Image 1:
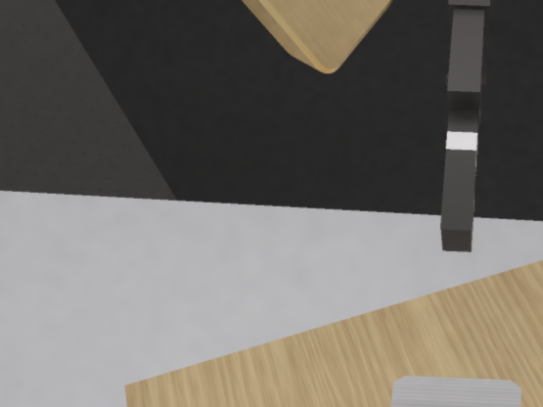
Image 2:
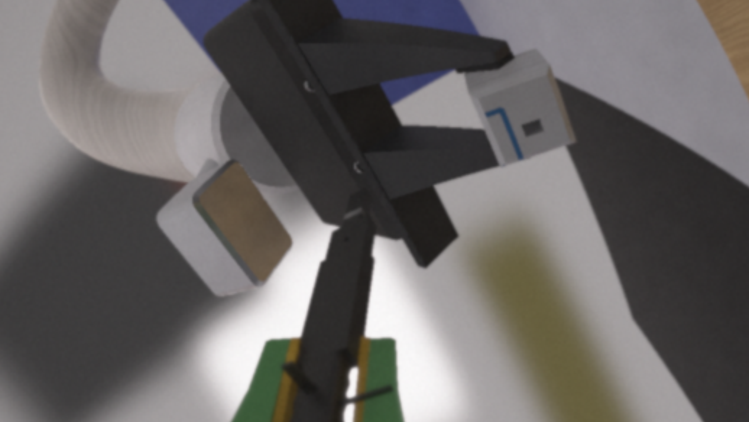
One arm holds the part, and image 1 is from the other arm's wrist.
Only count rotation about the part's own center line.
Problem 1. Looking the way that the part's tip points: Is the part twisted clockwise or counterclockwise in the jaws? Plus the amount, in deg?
26° counterclockwise
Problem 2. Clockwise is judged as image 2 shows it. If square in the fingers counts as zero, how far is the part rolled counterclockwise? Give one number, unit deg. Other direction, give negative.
26
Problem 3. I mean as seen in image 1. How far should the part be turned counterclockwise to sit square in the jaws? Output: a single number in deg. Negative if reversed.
26
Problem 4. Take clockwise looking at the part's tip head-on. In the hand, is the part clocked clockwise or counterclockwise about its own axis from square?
clockwise
